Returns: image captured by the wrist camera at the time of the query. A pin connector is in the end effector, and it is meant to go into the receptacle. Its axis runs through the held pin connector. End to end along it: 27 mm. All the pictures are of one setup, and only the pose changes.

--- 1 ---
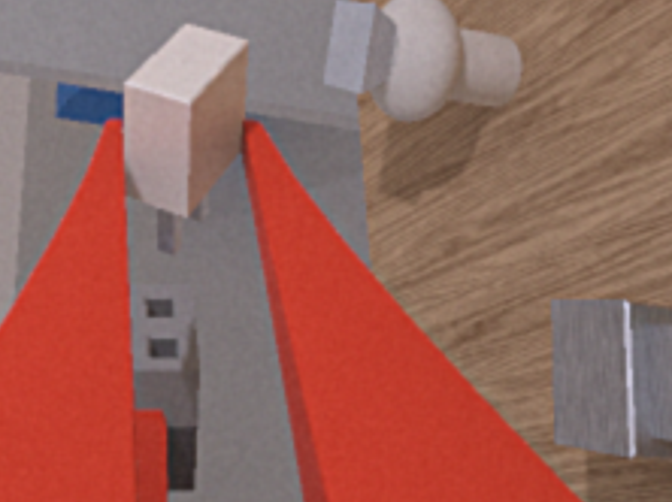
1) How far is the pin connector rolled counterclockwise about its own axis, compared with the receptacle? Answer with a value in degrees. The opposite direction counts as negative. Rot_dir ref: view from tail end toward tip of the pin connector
-30
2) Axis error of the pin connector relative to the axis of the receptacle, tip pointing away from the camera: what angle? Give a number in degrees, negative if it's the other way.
0
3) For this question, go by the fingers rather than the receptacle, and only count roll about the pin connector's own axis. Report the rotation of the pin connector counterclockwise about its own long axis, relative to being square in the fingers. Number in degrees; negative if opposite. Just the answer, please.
-30
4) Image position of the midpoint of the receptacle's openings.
(162, 325)
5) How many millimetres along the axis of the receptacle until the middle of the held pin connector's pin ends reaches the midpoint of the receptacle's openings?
22.4 mm

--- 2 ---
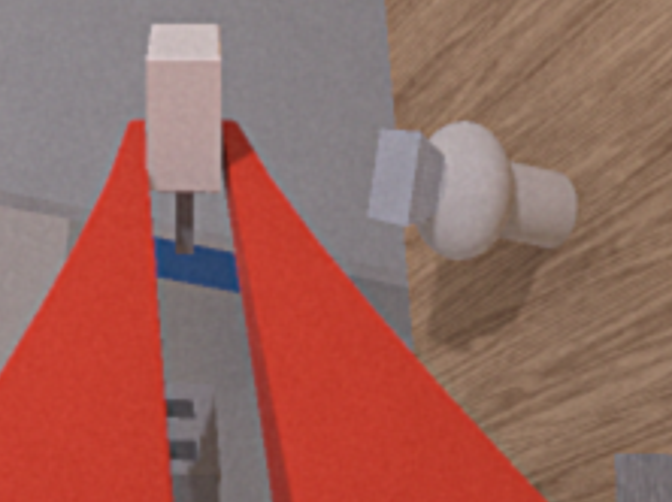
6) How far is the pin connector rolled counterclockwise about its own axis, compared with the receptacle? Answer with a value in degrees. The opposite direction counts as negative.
-2
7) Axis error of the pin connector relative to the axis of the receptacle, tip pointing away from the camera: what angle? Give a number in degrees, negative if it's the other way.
-8
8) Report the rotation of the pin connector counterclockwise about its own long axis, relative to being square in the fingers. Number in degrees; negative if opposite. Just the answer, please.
-5
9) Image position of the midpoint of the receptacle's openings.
(181, 426)
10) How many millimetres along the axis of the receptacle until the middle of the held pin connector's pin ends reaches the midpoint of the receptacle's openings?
27.2 mm

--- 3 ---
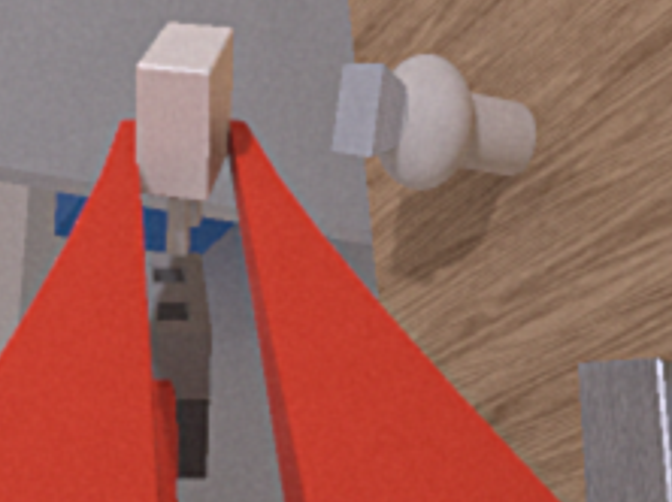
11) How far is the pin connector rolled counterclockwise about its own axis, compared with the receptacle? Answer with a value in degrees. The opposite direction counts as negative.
-16
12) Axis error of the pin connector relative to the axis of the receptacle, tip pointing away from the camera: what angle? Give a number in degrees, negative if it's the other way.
-5
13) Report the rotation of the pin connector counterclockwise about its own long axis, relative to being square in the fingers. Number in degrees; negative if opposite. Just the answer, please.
-16
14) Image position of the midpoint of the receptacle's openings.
(170, 290)
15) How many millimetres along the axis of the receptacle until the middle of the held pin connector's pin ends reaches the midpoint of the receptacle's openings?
9.1 mm

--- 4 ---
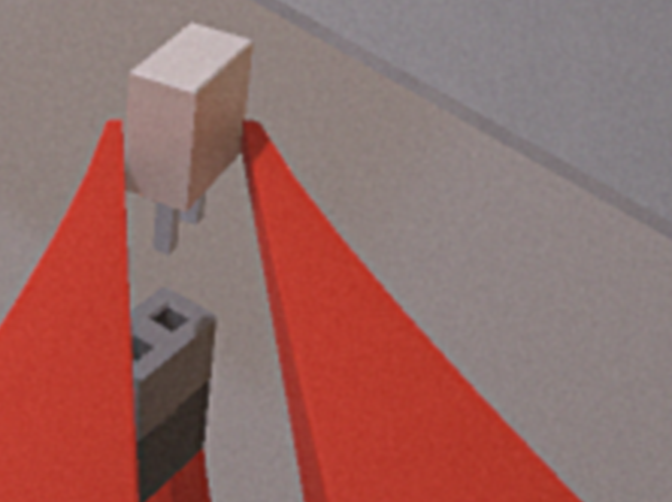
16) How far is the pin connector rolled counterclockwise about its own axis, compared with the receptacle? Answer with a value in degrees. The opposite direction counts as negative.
10
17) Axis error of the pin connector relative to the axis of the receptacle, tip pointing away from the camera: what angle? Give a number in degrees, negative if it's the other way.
0
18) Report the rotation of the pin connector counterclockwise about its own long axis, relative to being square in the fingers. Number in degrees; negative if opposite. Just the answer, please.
-30
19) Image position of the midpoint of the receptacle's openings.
(153, 330)
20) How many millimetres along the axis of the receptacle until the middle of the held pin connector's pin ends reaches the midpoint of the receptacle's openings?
16.3 mm
